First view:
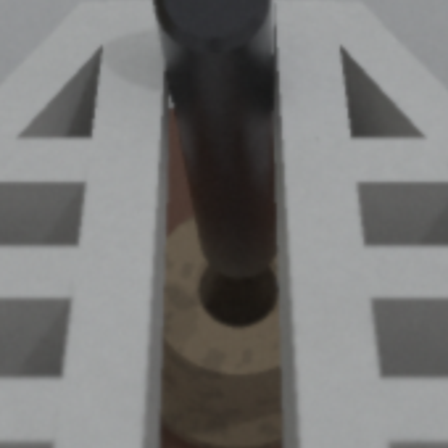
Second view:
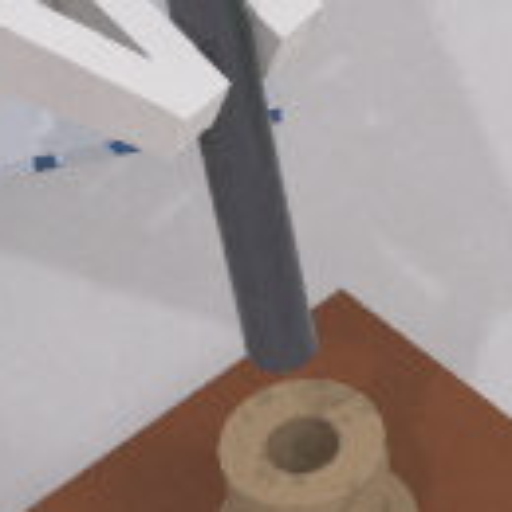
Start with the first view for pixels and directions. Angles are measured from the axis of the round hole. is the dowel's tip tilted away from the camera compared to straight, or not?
yes

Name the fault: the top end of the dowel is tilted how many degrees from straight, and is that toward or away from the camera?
6 degrees toward the camera

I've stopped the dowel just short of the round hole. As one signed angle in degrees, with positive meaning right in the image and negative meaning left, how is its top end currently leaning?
-2°
